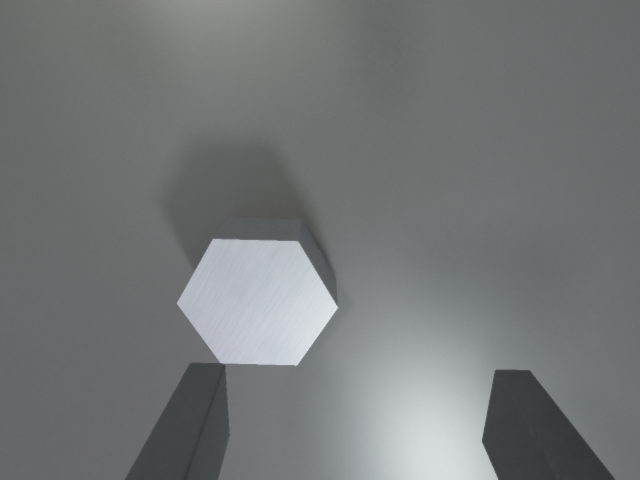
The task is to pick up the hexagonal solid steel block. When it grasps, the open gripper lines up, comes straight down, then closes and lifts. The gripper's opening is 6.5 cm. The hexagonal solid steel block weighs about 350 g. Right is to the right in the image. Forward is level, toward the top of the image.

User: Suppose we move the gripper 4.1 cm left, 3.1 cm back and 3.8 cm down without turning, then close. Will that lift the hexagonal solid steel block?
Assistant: No.

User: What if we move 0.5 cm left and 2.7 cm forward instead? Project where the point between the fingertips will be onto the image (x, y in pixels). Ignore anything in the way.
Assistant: [339, 309]

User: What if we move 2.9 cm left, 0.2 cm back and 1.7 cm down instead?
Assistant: [251, 368]

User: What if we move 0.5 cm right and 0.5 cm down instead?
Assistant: [373, 390]
